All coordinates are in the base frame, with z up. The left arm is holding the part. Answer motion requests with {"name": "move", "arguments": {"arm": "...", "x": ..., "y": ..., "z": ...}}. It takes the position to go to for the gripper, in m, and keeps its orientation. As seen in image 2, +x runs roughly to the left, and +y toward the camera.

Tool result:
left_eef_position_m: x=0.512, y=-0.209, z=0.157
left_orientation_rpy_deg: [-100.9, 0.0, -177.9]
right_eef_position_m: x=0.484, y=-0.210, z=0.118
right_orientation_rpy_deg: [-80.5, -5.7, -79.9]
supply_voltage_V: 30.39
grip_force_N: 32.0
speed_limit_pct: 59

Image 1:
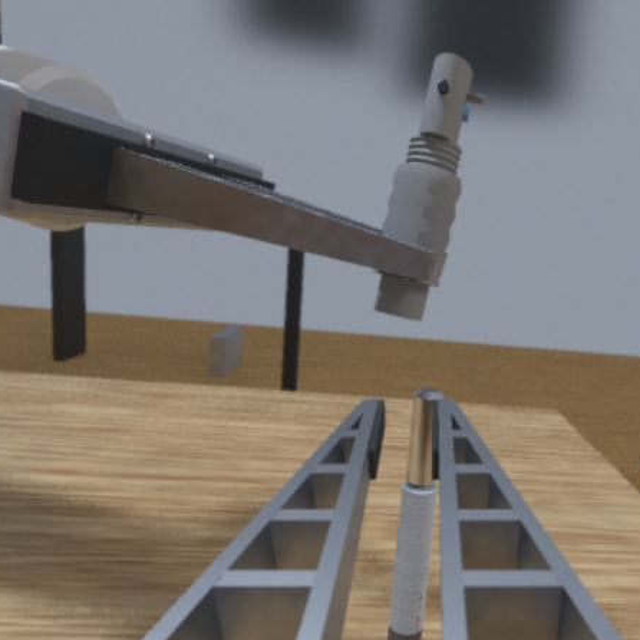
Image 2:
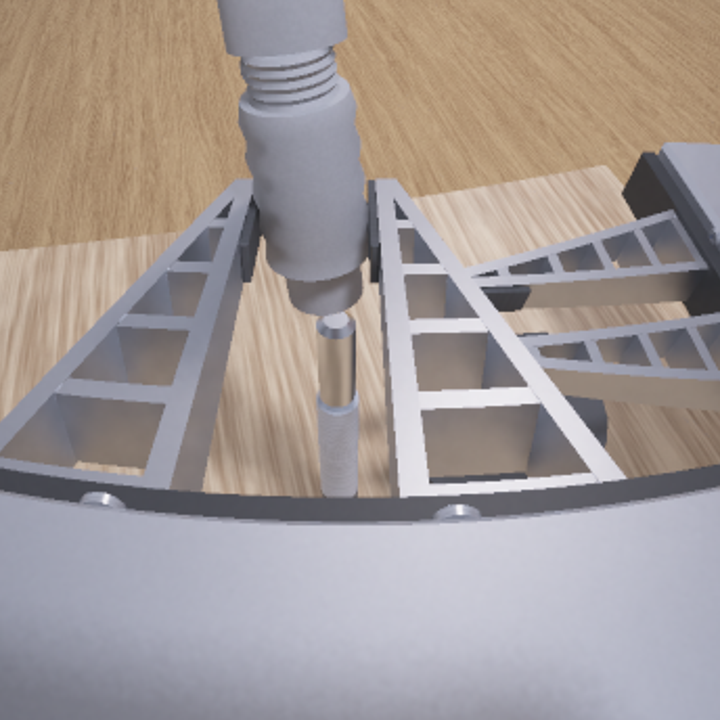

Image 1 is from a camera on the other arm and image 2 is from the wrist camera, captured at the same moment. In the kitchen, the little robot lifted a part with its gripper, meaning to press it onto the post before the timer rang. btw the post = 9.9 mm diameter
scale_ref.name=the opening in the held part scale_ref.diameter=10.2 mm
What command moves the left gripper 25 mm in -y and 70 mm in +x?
{"name": "move", "arguments": {"arm": "left", "x": 0.582, "y": -0.234, "z": 0.157}}

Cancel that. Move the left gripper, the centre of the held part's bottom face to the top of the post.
{"name": "move", "arguments": {"arm": "left", "x": 0.511, "y": -0.222, "z": 0.134}}
